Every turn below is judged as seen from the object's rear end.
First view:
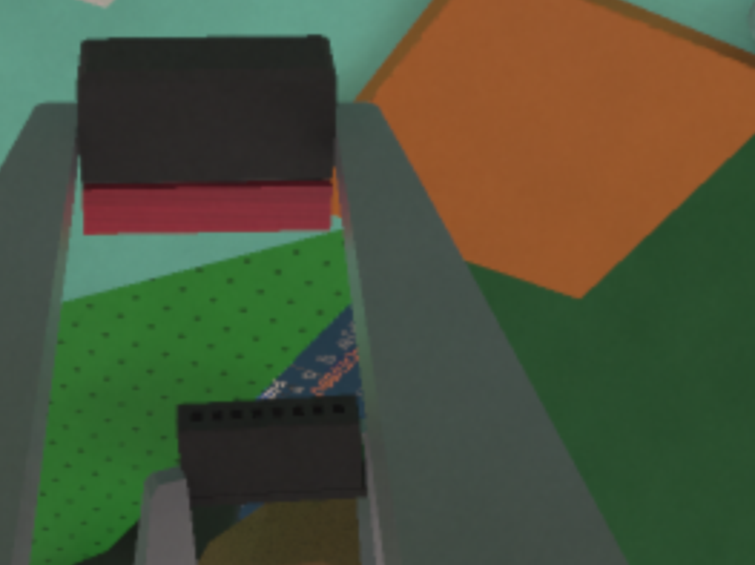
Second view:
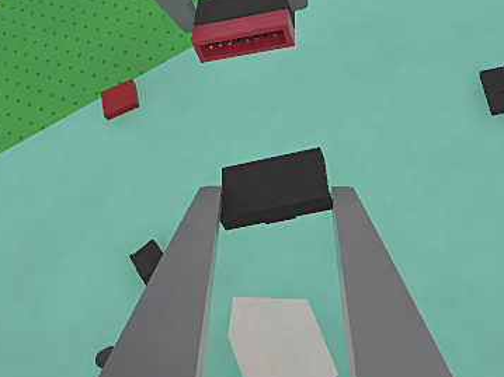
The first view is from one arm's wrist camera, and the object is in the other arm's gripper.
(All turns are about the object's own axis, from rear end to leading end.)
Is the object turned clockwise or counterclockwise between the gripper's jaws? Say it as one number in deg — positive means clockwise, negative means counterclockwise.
-15.6
